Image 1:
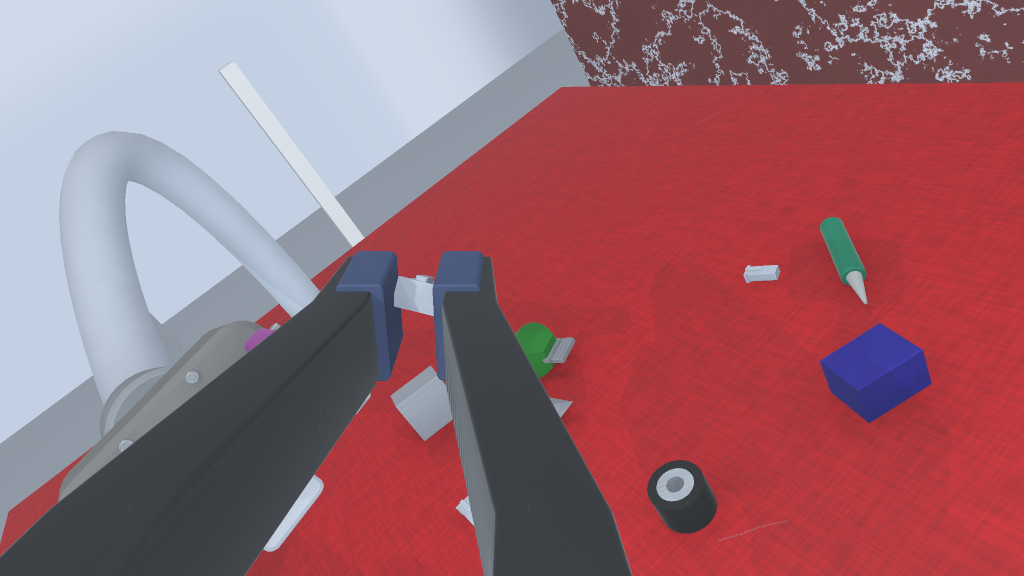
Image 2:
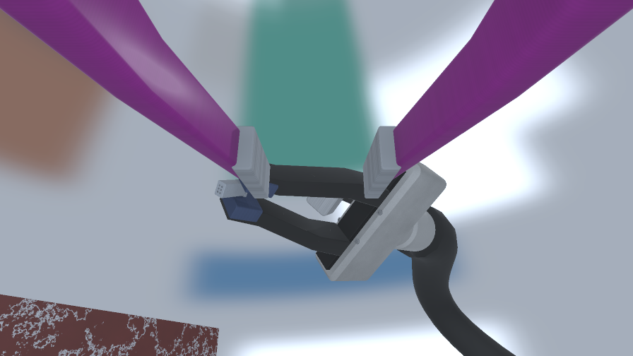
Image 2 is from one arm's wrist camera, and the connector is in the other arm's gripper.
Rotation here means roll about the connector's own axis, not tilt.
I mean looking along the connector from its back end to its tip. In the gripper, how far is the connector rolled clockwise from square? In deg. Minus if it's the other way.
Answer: 14
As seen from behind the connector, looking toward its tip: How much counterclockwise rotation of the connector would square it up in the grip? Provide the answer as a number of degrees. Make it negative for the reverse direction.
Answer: 14
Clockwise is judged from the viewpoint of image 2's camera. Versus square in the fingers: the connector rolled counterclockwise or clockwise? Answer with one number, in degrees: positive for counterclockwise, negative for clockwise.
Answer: 14
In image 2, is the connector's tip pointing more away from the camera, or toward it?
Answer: toward
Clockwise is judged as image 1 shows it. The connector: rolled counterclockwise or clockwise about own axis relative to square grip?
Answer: clockwise
